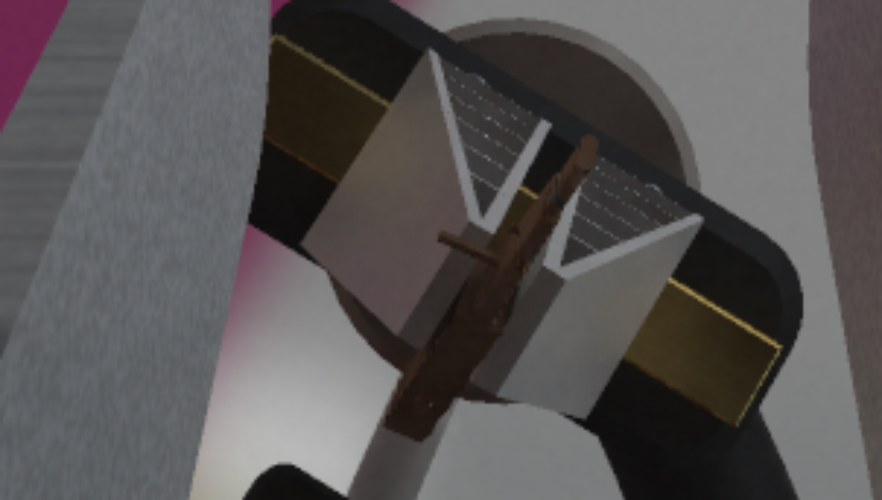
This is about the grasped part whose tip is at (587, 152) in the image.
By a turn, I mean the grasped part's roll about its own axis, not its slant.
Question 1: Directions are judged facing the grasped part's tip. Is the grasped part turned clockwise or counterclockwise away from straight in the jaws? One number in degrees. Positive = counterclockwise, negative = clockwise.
9
